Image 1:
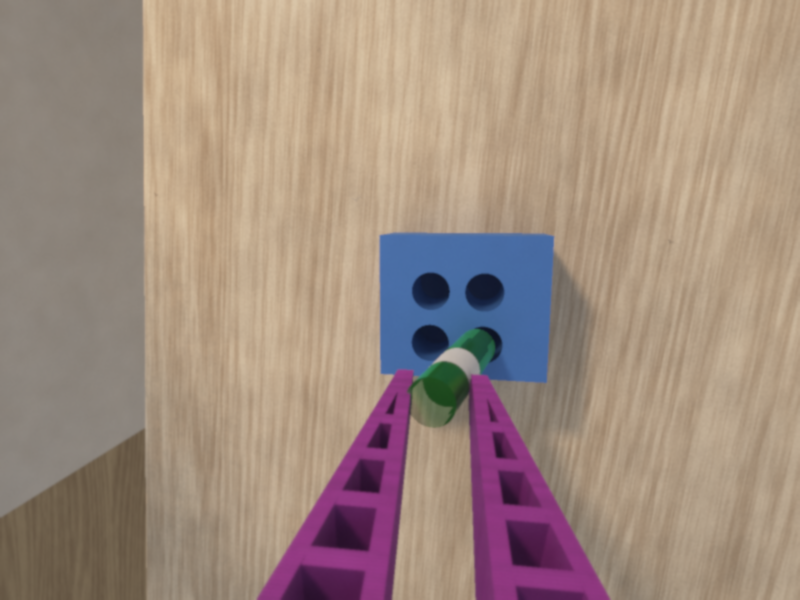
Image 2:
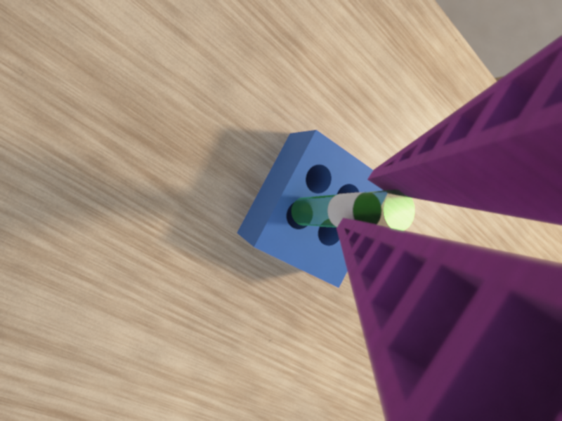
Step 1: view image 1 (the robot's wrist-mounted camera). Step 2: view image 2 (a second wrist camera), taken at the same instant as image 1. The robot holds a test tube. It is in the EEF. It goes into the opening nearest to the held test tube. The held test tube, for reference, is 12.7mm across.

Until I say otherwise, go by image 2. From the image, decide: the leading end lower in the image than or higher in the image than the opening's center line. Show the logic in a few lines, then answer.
Leading end at [302, 211], opening at [299, 215]
Gap along the axis ≈ 1.2 mm
Pushed straight in, it lands at [301, 211]
Its miss has a component of 4.5 px up in the image
Scale that way ≈ 2.2 px/mm
Offset = 4.5 / 2.2 = 2.0 mm
Final answer: higher
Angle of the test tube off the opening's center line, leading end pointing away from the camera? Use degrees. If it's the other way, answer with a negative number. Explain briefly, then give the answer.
Leading end at [302, 211]
50 mm back along its center line: [382, 210]
If it were straight, that would be at [370, 235]
The difference has a component of 3.9 px away from the camera
At about 2.51 px/mm, that's 3.9 / 2.51 = 1.6 mm
Its tail end leans asin(1.6 / 50) = 2° that way, so its leading end points towards the camera
Final answer: -2
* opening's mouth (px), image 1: [483, 345]
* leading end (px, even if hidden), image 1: [477, 346]
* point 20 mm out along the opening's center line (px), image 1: [483, 361]
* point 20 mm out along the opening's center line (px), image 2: [320, 223]
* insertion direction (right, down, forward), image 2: [-0.37, -0.15, 0.92]
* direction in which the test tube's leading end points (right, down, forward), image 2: [-0.46, 0.01, 0.89]
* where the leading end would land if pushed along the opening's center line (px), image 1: [477, 345]
